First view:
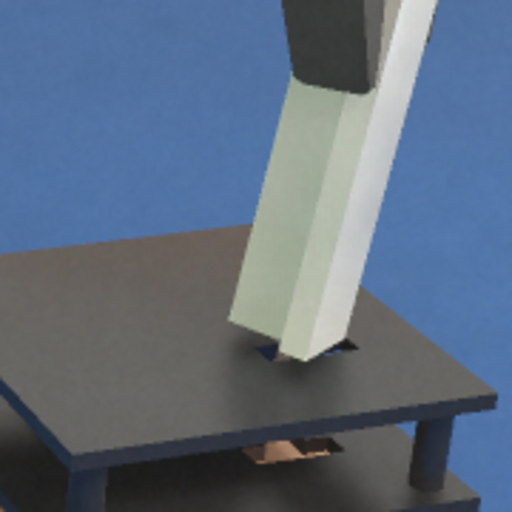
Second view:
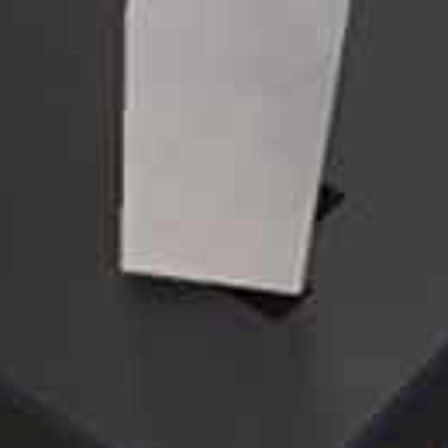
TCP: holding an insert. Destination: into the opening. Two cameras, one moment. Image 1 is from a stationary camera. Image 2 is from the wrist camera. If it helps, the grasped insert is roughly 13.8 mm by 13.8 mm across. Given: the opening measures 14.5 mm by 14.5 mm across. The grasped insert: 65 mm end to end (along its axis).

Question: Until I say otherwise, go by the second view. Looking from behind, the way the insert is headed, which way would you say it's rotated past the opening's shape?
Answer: Counterclockwise.

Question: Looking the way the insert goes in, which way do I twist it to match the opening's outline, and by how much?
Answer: Clockwise, 36°

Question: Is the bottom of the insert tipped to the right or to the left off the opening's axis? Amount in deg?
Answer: Left, 7 deg

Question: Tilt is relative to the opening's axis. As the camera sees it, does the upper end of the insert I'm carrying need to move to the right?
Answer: No

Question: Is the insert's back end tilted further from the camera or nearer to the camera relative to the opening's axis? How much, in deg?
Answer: Nearer, 5 deg

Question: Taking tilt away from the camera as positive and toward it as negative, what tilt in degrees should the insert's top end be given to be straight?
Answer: +5°
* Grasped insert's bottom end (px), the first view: (280,332)
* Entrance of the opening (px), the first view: (289,333)
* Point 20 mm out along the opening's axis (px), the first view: (306,206)
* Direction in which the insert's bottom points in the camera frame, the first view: [-0.15, 0.92, 0.37]
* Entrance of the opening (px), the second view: (262,228)
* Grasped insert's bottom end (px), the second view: (216,211)
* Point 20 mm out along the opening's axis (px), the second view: (252,12)
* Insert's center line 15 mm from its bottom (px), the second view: (230,67)
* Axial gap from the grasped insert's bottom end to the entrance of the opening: 0.0016 m
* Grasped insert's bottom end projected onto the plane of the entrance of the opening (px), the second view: (217,226)
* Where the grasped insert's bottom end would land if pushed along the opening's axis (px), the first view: (279,342)

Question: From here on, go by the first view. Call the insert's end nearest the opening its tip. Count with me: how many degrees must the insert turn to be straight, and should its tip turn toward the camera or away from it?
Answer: 5 degrees, away from the camera.

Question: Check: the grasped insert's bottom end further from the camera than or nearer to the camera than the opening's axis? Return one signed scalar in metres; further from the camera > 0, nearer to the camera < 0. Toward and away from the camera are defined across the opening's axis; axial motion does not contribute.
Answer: -0.0034
